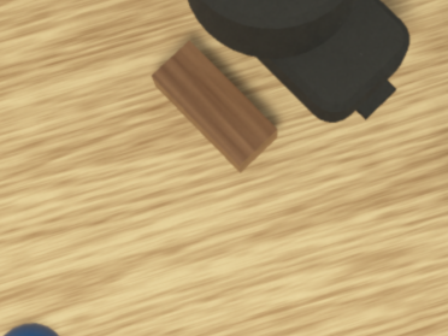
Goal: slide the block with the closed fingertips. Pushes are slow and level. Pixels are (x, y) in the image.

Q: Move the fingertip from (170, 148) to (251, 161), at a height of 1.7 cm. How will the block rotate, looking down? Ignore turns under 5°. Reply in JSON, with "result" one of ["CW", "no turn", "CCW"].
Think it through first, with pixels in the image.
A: In the image, it goes mostly right.
The center of mass is at (215, 107).
The push's line passes below the center of mass.
Pushing right, below the center of mass, turns it counterclockwise.
Answer: {"result": "CCW"}
